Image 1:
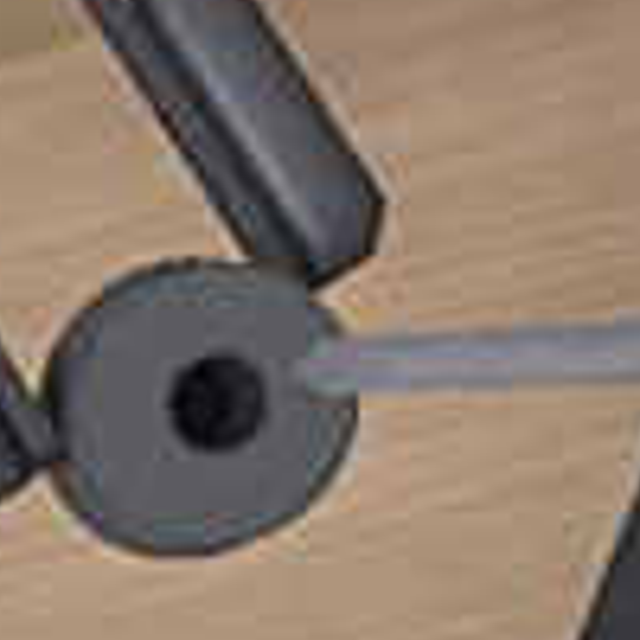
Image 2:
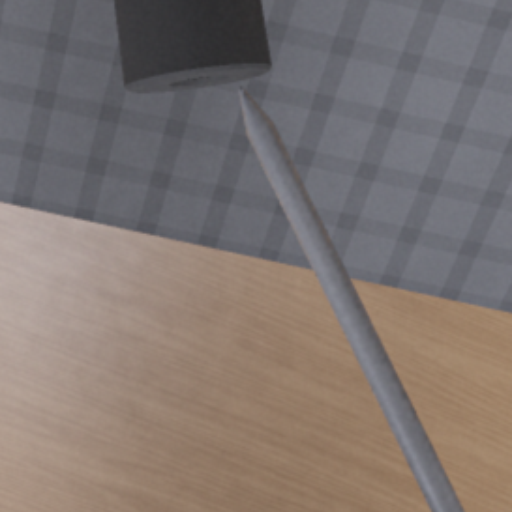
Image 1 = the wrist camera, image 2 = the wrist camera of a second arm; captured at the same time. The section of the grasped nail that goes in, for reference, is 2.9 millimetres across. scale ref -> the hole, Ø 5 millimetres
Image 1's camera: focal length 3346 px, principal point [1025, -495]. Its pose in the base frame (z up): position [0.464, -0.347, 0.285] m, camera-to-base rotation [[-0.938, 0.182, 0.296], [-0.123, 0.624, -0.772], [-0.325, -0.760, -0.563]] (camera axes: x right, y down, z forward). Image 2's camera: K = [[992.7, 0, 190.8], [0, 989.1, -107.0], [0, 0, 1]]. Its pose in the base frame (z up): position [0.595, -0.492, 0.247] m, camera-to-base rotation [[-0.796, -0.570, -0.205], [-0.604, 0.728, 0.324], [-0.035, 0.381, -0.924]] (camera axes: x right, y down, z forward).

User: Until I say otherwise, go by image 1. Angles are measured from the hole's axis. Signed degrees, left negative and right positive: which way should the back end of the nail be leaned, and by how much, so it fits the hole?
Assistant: -21.9°
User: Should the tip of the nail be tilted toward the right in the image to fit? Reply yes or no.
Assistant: yes
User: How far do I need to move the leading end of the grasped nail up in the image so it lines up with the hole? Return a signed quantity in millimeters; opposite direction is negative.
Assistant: -2
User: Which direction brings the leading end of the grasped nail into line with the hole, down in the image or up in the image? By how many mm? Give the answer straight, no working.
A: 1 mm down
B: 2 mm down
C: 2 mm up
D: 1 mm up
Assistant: B
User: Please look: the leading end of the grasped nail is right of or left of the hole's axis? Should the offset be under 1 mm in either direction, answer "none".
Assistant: Right
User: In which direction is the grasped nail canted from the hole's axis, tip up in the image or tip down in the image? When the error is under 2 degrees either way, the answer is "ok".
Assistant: ok
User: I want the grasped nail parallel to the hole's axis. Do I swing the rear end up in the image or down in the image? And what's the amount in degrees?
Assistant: Down, 0.4 degrees
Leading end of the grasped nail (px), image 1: [293, 368]
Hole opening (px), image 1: [219, 403]
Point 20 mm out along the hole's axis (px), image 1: [249, 398]
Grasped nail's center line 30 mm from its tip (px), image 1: [595, 352]
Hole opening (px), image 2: [198, 81]
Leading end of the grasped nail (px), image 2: [240, 87]
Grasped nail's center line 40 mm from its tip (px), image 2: [425, 464]
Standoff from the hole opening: 1 mm
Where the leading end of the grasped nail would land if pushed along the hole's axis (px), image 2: [238, 76]
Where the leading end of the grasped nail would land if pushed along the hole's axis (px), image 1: [291, 369]
